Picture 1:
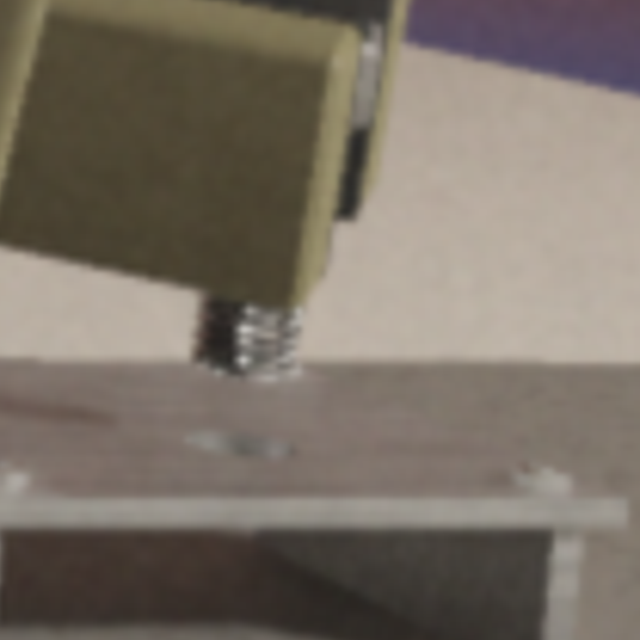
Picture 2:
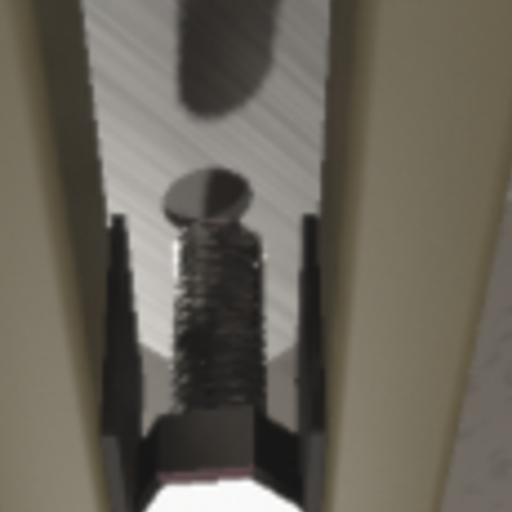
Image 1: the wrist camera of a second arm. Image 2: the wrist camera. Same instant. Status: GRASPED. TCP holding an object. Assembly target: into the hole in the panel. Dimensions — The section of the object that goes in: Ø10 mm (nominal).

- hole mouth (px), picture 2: (207, 201)
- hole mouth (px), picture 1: (242, 444)
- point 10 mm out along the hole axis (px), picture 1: (252, 337)
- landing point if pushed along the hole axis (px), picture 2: (207, 195)
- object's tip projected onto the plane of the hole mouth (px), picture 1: (234, 443)

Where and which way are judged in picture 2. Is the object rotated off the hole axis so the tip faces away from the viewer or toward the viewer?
toward

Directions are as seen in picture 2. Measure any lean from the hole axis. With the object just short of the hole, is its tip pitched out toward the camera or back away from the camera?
Out toward the camera
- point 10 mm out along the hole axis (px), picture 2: (223, 266)
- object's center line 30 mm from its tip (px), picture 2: (219, 489)
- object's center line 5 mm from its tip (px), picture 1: (249, 312)
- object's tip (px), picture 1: (241, 363)
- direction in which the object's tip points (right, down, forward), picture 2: [-0.05, -0.83, 0.55]
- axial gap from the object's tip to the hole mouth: 7.5 mm
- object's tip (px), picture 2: (219, 244)

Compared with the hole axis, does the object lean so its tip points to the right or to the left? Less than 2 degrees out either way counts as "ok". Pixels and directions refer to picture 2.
right

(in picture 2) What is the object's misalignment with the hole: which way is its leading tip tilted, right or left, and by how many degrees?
Right, 11 degrees
